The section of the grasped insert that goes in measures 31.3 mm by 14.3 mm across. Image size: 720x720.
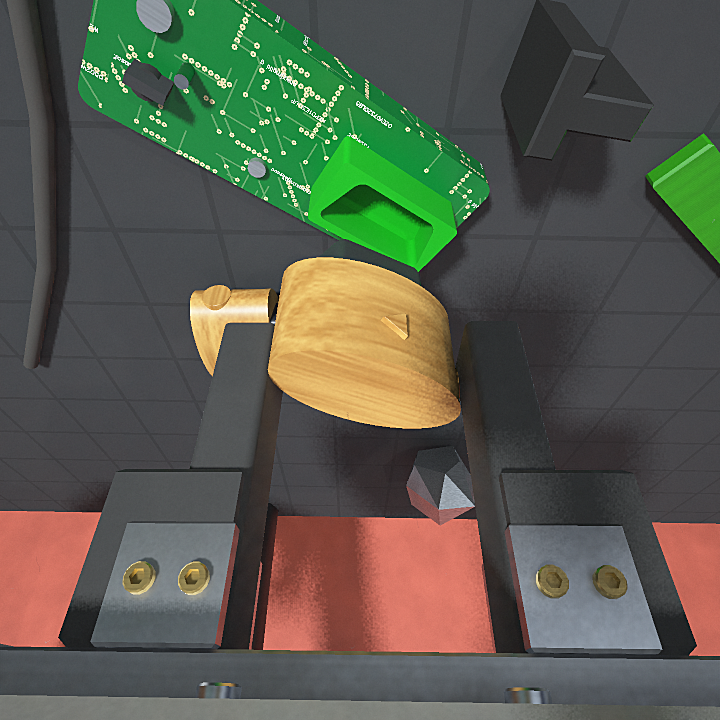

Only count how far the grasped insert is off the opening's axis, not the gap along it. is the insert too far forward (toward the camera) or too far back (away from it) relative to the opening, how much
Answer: too far back, 6.1 mm
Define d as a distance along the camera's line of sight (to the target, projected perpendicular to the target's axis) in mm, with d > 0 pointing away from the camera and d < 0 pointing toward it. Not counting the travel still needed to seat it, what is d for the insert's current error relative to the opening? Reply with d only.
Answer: 6.1
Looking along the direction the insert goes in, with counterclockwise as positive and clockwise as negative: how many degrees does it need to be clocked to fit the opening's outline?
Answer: -6°
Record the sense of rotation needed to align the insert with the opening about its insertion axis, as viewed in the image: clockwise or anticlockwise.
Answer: clockwise
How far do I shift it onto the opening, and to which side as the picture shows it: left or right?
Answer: 4.0 mm to the right
